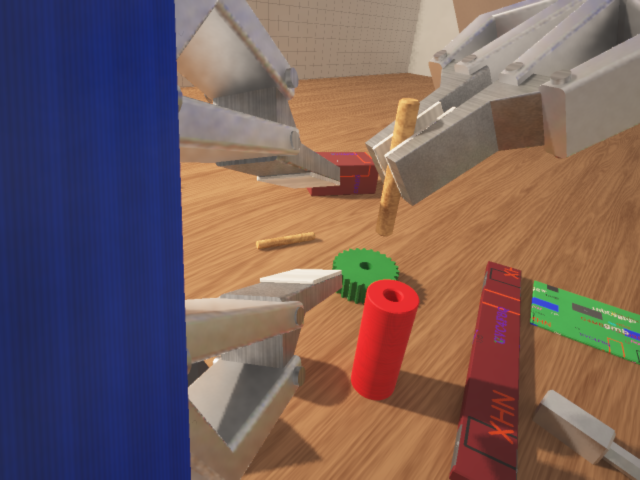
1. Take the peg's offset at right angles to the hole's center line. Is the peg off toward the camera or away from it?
toward
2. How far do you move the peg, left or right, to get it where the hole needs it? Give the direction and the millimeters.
8.4 mm right
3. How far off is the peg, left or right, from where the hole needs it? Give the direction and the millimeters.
8.4 mm left
